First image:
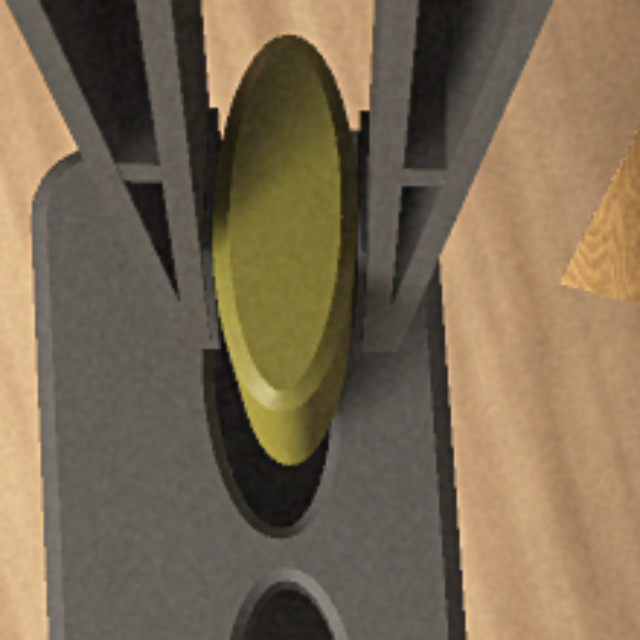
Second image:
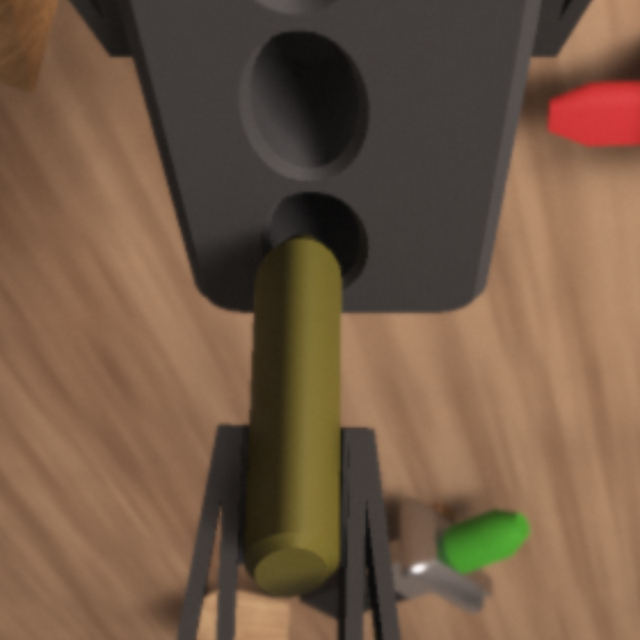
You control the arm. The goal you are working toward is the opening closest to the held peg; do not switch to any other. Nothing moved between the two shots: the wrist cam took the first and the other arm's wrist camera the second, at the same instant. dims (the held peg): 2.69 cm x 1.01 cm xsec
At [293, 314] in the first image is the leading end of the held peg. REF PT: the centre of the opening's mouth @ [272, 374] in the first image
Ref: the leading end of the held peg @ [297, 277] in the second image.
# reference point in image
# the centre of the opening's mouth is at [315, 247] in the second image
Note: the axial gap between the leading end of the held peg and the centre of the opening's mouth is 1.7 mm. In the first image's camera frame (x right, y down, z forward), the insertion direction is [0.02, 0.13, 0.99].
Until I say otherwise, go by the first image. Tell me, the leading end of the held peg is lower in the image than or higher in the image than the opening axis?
Higher

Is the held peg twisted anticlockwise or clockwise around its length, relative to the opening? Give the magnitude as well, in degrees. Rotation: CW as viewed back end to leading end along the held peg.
5° clockwise

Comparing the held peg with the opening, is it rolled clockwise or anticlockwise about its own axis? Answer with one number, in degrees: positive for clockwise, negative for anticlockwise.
+5

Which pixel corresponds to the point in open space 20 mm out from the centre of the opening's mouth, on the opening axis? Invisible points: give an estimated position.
[265, 329]

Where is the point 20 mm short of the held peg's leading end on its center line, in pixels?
[288, 262]

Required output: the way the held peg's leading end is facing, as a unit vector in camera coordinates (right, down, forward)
[0.02, 0.11, 0.99]

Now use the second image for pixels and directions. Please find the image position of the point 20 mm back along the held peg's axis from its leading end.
[294, 443]

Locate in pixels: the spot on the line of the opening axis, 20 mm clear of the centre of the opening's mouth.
[311, 416]

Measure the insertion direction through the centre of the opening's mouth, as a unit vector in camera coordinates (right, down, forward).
[0.00, -0.88, 0.48]

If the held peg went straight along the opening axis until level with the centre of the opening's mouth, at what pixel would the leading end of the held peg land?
[298, 264]

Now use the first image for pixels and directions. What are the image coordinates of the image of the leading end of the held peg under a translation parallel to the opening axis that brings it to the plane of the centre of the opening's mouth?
[293, 318]
